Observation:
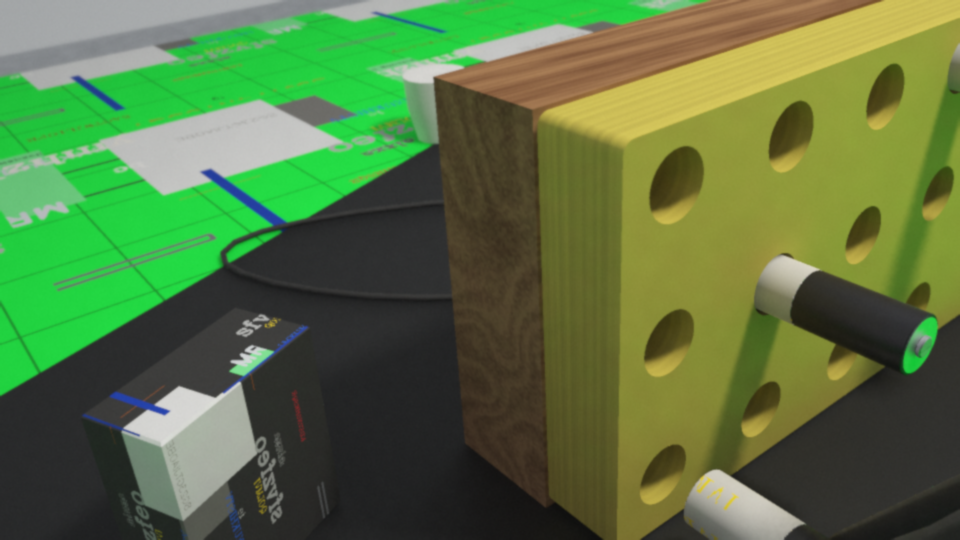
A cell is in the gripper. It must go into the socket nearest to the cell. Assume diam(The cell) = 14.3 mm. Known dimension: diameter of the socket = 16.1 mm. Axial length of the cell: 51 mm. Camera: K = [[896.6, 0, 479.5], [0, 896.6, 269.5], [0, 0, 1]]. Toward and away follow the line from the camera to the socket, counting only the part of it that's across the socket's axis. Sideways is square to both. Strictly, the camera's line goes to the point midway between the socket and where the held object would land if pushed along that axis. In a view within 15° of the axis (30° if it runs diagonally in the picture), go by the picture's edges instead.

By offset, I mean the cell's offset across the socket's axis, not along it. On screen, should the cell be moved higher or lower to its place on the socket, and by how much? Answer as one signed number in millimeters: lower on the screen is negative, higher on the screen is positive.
-0.9 mm

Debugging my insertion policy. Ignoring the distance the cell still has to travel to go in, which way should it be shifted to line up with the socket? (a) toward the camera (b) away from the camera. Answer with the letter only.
b

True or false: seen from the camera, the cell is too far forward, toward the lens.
True
